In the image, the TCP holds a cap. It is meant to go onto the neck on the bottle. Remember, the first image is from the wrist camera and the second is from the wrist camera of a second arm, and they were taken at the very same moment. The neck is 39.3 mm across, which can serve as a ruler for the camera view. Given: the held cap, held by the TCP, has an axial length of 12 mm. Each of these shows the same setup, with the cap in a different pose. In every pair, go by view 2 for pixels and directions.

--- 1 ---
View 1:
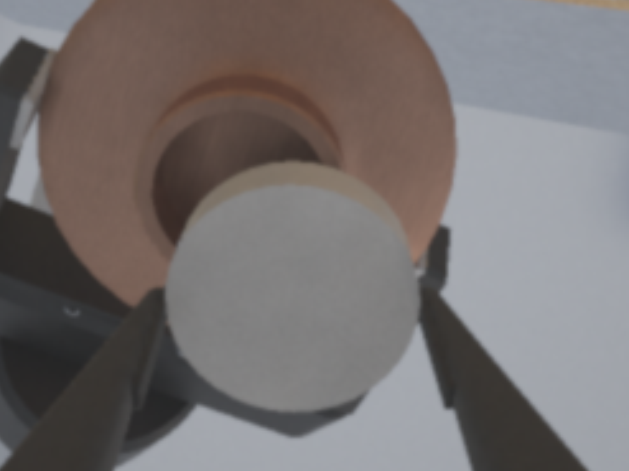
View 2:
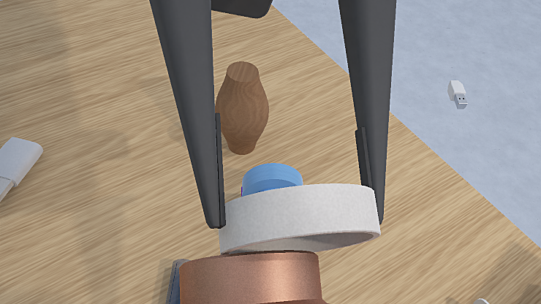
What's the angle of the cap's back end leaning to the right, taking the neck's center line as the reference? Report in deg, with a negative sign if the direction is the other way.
-2.0

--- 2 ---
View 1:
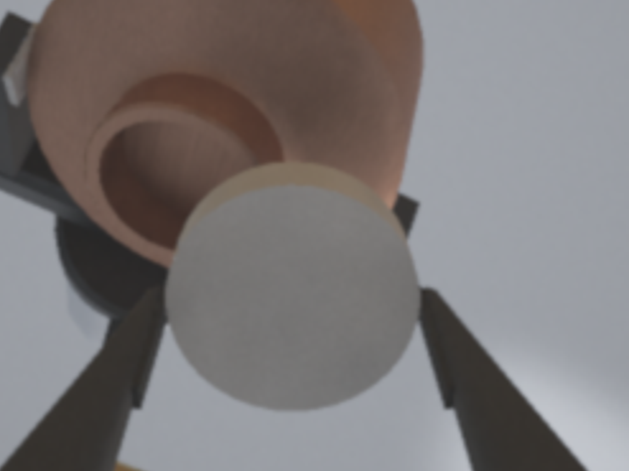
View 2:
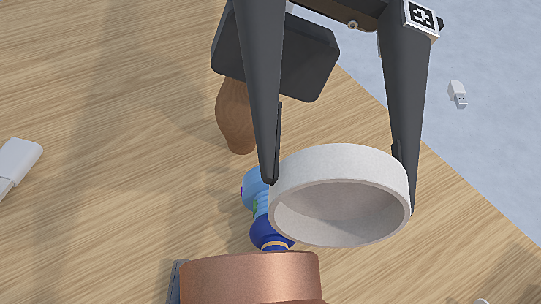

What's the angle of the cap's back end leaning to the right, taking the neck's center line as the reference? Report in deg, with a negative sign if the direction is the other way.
5.9

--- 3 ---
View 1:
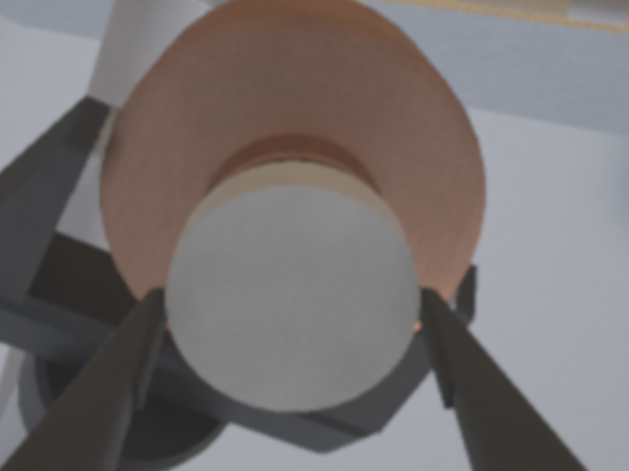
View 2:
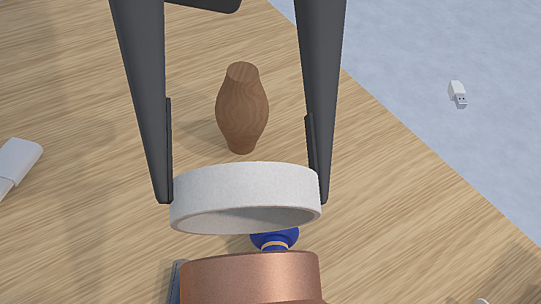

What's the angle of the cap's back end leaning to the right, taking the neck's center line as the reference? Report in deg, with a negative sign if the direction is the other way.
0.0

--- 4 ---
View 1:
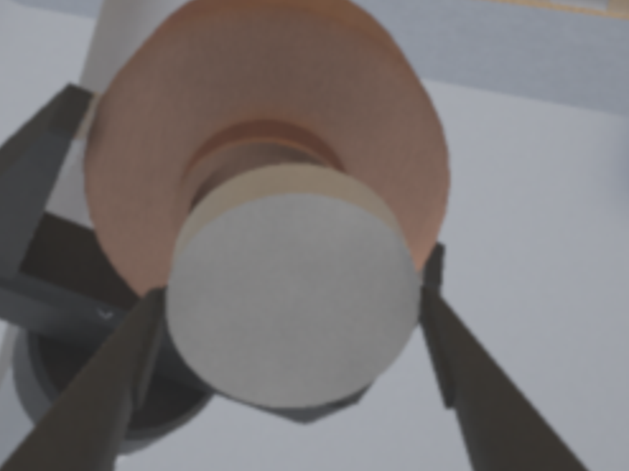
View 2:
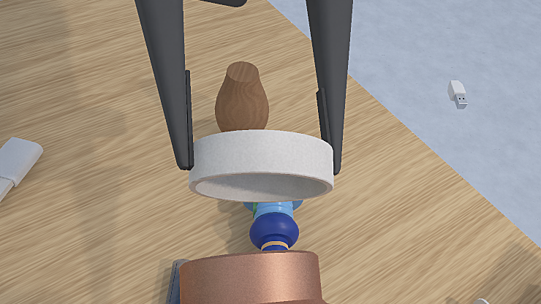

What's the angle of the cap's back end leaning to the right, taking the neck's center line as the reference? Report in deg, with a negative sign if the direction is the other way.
4.2

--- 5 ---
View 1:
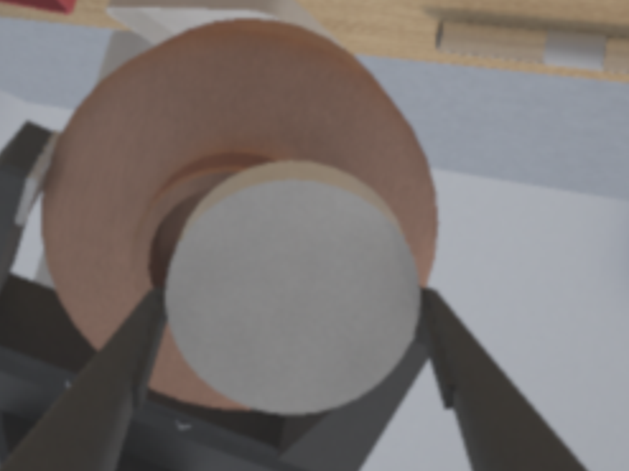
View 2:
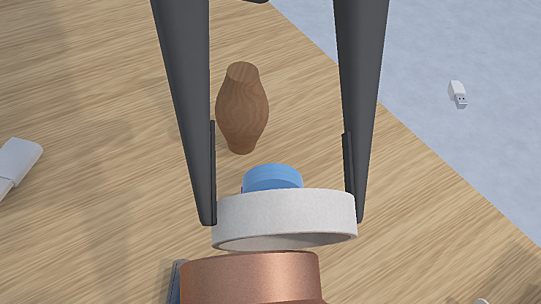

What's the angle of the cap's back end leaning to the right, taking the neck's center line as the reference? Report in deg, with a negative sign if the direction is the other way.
1.0

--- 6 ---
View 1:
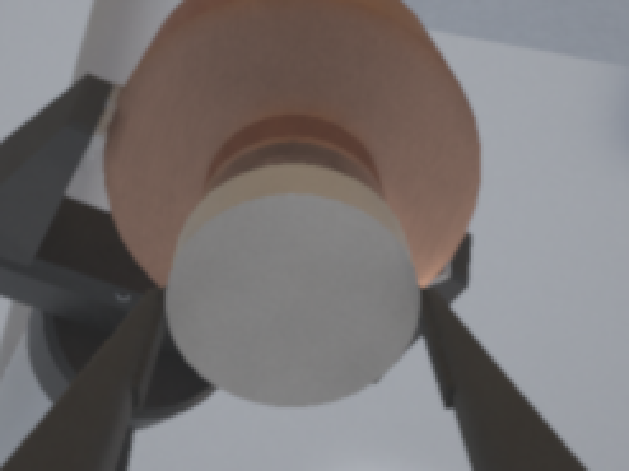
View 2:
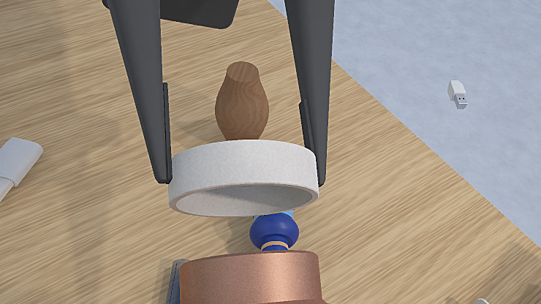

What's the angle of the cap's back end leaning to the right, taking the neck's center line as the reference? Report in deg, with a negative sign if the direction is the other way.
0.2
